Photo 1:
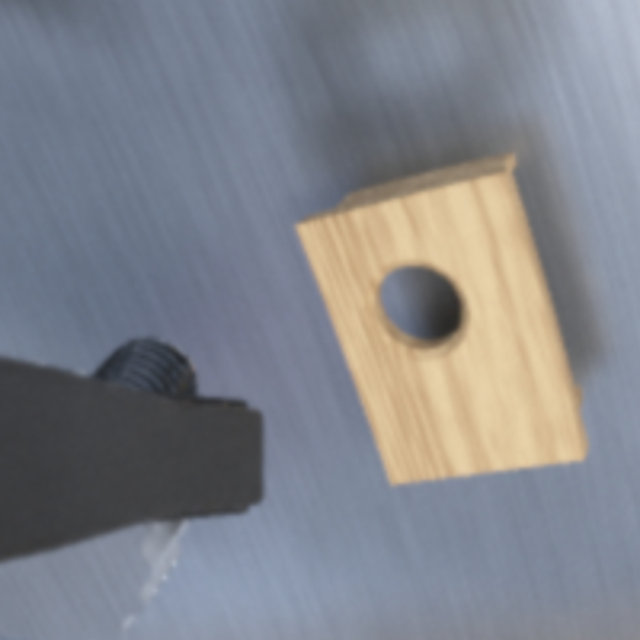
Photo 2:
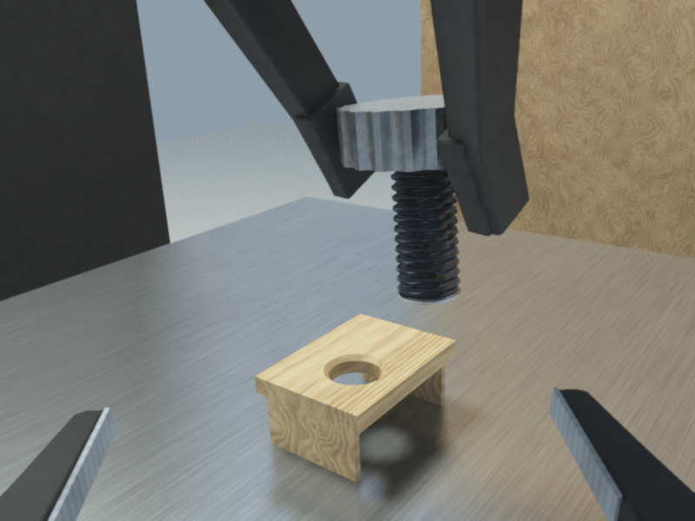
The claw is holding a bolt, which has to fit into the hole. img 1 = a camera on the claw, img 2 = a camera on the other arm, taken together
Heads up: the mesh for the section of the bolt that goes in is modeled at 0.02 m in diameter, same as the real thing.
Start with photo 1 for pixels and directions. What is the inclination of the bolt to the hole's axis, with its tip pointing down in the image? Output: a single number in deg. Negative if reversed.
1
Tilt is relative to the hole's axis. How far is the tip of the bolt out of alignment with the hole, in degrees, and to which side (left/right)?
3 degrees, left
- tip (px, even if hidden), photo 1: [155, 378]
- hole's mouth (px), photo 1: [416, 311]
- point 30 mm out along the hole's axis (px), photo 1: [380, 366]
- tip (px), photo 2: [429, 294]
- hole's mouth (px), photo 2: [355, 368]
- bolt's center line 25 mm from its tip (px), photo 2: [425, 216]
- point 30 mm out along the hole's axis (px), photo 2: [352, 297]
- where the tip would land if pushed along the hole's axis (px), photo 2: [428, 417]
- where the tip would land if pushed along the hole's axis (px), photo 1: [239, 296]
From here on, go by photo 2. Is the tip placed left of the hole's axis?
no
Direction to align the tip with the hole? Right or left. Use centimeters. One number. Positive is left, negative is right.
2.61
